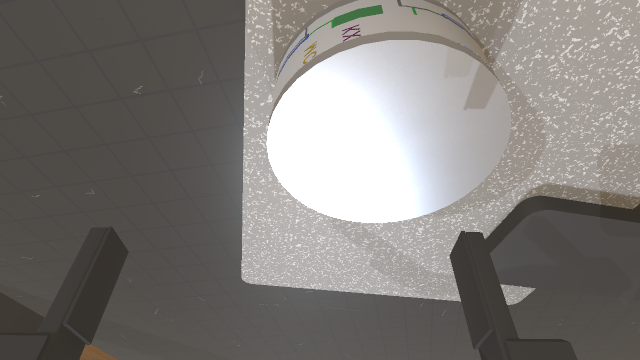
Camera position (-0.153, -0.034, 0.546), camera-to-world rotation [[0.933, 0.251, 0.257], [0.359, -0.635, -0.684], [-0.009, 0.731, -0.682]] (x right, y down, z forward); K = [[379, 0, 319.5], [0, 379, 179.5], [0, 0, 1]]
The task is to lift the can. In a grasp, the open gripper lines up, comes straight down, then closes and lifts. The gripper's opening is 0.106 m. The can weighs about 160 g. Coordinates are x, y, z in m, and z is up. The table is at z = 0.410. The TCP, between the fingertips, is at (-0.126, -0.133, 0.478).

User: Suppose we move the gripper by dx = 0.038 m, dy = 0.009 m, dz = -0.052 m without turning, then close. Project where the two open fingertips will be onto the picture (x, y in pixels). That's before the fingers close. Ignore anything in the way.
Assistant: (264, 142) and (515, 145)

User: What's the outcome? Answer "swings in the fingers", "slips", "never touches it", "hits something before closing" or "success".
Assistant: success
